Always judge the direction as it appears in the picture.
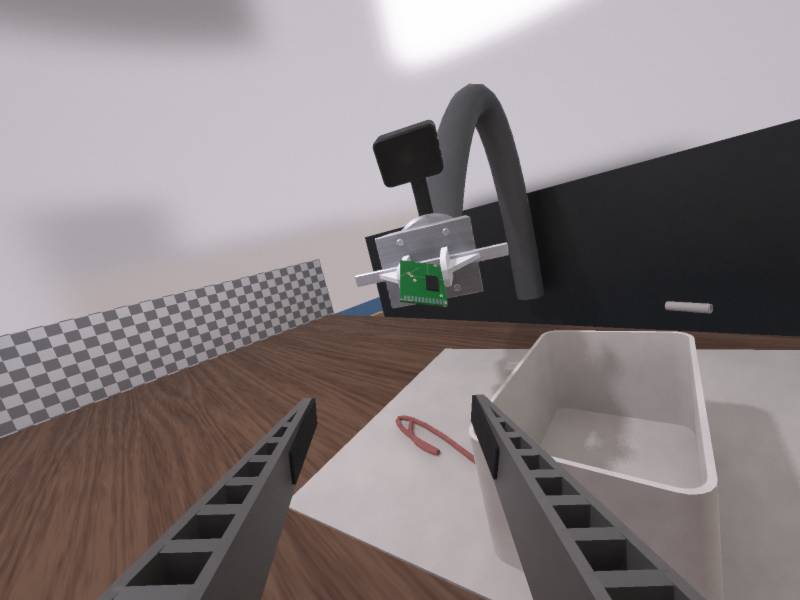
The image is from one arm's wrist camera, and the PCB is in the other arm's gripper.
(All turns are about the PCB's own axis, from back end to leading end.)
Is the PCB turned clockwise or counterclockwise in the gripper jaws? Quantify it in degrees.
Clockwise, 26°
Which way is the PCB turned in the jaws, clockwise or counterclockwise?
Clockwise
